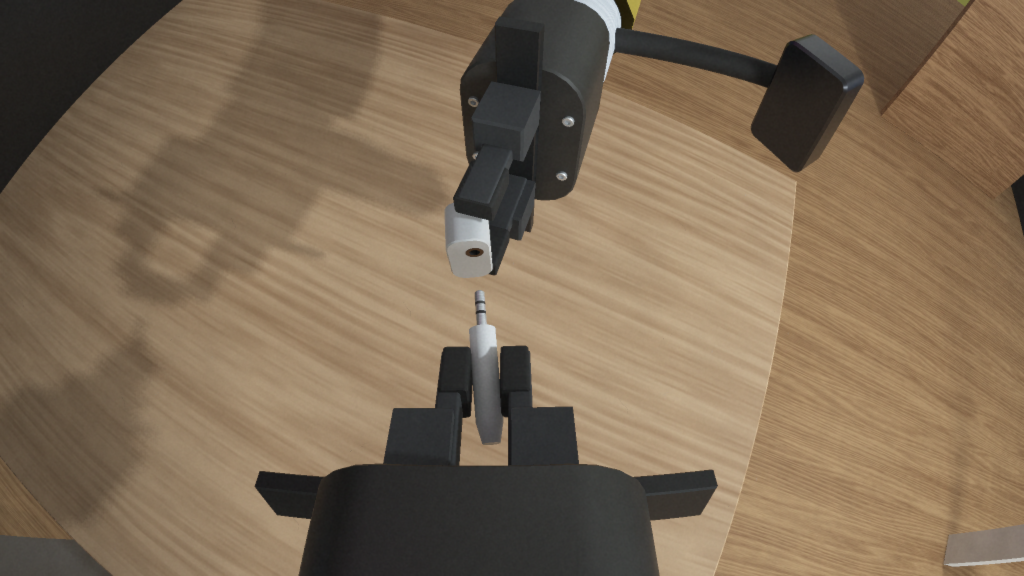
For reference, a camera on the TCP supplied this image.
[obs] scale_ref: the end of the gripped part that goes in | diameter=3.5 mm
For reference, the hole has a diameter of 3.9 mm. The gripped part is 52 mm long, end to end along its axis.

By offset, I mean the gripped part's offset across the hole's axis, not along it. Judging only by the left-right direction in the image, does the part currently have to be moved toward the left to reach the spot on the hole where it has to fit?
Yes

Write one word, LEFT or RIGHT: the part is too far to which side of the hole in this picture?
RIGHT

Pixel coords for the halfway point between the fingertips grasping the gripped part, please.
[486, 360]

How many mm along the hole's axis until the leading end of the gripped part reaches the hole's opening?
15.0 mm

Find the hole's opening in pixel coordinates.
[474, 252]

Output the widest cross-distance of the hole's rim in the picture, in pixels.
11 px

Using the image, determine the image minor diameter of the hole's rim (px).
5 px

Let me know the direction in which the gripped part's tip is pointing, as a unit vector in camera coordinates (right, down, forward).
[-0.09, -0.90, 0.43]

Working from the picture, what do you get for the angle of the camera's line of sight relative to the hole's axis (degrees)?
61°

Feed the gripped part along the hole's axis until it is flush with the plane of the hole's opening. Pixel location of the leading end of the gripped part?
[476, 253]

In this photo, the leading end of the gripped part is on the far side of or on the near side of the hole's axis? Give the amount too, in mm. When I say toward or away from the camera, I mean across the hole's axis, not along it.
Far side, 1.0 mm

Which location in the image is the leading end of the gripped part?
[479, 291]
